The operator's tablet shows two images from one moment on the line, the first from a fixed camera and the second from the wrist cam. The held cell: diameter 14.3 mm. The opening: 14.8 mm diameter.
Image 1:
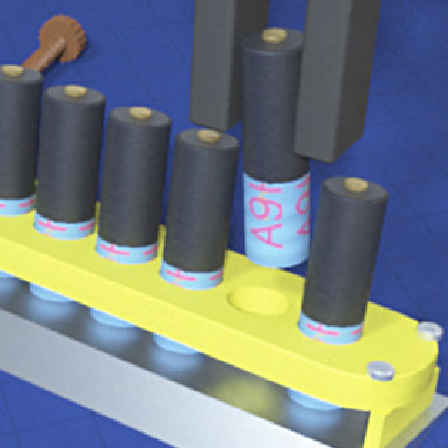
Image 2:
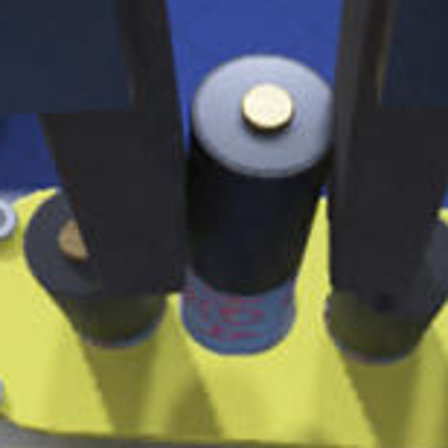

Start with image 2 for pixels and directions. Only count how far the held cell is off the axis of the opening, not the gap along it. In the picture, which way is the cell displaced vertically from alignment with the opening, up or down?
Down
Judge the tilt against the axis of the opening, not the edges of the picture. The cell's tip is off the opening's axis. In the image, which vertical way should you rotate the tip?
Up
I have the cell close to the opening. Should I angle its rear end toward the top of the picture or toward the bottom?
Bottom
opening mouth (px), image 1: [259, 301]
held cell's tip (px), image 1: [277, 252]
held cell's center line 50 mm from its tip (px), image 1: [274, 38]
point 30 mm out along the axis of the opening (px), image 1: [278, 176]
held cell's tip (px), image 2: [233, 307]
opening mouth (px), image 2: [245, 305]
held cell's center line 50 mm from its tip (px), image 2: [266, 112]
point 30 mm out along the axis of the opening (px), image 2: [242, 253]
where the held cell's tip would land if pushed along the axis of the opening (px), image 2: [234, 324]
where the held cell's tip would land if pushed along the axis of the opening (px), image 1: [270, 299]
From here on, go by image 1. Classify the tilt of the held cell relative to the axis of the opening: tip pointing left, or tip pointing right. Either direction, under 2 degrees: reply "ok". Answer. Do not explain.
right
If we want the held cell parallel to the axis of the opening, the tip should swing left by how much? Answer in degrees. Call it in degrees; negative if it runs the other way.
9
